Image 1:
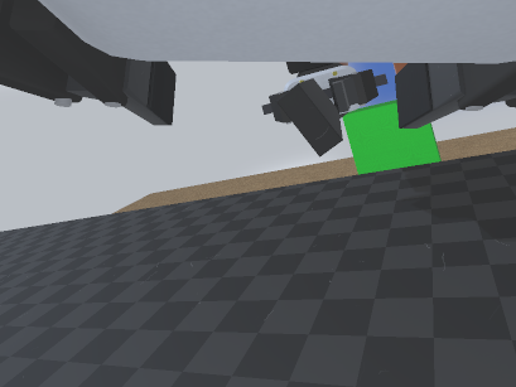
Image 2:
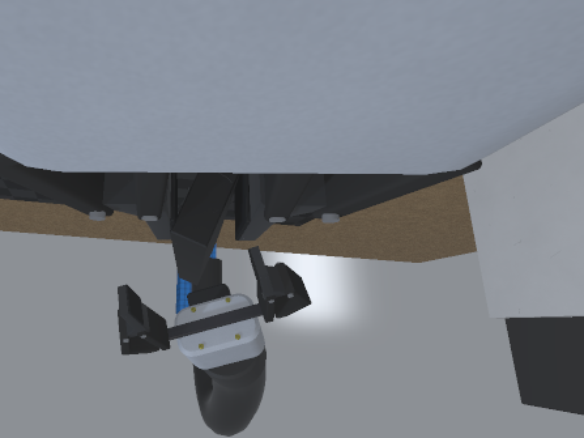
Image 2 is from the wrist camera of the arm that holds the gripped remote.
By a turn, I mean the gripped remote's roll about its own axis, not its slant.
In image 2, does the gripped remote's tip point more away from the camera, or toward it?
Away
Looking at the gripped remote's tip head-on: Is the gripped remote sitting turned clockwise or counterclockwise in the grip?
Counterclockwise
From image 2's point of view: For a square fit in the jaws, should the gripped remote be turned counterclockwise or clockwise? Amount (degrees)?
Counterclockwise, 24°
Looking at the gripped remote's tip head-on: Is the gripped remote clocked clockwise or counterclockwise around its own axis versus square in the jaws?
Counterclockwise
